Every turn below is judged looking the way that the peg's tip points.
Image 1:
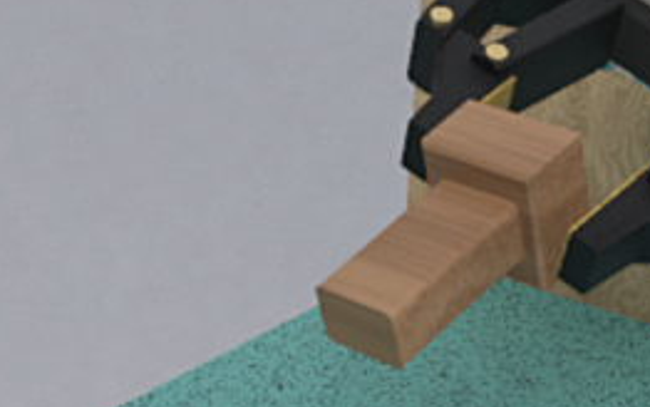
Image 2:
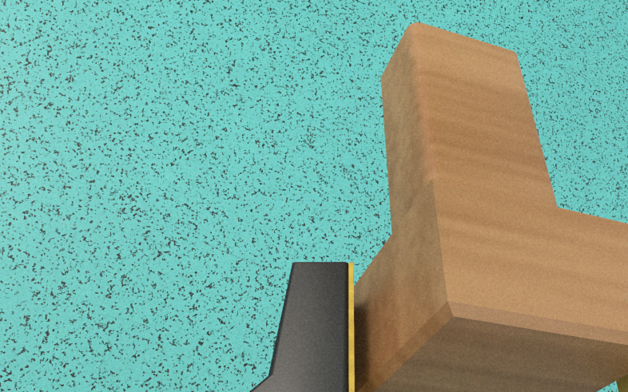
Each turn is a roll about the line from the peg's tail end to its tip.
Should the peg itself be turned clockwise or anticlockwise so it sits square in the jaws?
anticlockwise
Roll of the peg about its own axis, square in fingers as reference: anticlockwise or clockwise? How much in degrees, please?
20° clockwise
